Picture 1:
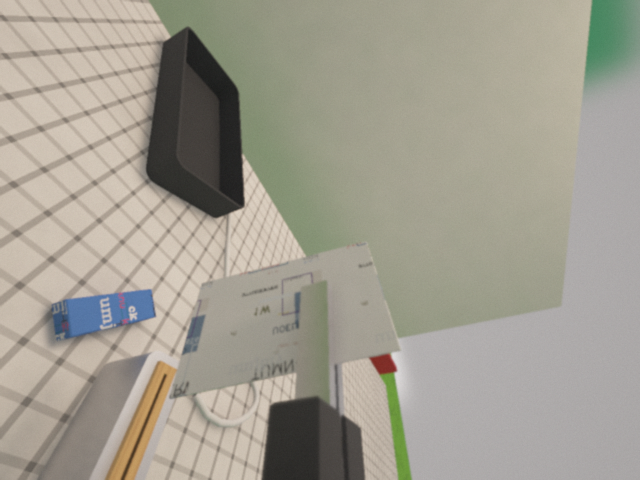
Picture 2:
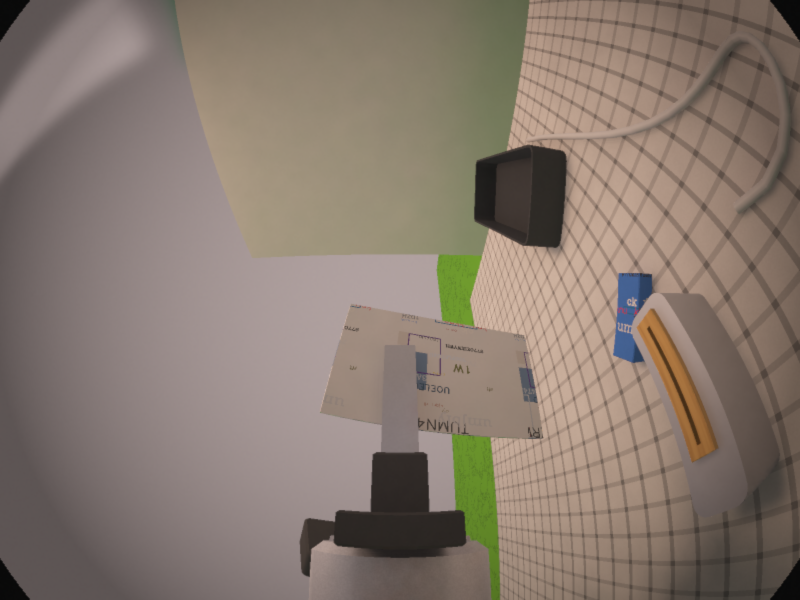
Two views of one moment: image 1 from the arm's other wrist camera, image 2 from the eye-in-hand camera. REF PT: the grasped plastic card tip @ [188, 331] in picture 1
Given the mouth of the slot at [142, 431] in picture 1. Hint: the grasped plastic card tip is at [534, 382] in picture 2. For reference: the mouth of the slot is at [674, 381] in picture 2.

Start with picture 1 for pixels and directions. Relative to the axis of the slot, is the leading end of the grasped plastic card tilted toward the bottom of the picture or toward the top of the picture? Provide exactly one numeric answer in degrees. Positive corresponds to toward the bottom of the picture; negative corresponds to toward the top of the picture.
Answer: 1
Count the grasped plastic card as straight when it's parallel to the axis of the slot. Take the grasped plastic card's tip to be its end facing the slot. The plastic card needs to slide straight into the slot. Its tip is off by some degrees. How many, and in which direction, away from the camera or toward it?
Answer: 11 degrees, toward the camera.
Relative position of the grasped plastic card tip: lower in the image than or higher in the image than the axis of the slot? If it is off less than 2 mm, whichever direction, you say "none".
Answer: Higher
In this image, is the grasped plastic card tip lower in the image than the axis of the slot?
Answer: No
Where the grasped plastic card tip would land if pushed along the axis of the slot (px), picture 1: [113, 351]
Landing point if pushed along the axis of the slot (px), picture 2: [612, 372]
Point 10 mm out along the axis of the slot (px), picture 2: [660, 385]
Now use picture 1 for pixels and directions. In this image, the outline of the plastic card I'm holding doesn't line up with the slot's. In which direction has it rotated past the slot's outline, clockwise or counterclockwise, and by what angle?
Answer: Counterclockwise, 2°.
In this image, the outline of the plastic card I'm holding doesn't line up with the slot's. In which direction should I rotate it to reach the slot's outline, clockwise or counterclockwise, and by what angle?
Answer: Clockwise, 2°.
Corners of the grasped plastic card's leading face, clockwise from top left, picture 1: [200, 285], [201, 286], [171, 395], [169, 394]
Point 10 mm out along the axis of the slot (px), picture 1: [157, 429]
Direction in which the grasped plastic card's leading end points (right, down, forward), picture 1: [-0.96, 0.25, 0.11]
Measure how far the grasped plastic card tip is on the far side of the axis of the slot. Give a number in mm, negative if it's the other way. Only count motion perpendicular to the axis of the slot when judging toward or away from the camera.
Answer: -17.7
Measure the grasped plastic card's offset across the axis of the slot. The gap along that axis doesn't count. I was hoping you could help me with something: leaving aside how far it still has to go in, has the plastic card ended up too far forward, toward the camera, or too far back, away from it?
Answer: forward
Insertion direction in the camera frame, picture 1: [-0.91, 0.30, 0.29]
